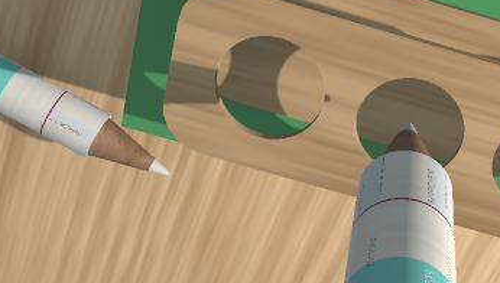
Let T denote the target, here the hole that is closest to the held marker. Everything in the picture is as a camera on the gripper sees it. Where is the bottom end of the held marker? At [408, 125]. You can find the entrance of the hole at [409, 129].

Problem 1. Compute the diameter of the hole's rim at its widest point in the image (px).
110 px
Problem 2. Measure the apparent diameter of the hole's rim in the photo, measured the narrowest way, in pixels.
99 px
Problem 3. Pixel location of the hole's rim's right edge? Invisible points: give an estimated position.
[463, 136]
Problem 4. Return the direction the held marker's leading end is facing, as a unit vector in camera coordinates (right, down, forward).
[0.02, -0.46, 0.89]
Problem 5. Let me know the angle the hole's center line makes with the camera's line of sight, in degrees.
24.6 degrees
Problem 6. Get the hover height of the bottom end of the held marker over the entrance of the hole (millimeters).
10 mm
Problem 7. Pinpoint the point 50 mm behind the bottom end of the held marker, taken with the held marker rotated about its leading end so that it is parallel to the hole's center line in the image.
[392, 254]
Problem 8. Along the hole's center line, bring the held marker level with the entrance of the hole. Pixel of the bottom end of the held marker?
[410, 108]
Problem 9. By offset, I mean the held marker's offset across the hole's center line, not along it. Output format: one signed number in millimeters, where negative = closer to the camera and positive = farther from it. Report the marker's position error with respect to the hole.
-5
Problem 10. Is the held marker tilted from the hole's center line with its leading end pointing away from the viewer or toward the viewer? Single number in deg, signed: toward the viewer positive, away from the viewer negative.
2.0
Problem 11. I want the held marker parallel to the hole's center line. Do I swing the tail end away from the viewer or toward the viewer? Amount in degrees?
toward, 2.0 degrees
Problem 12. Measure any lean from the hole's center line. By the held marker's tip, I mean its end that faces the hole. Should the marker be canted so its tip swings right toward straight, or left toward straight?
Right
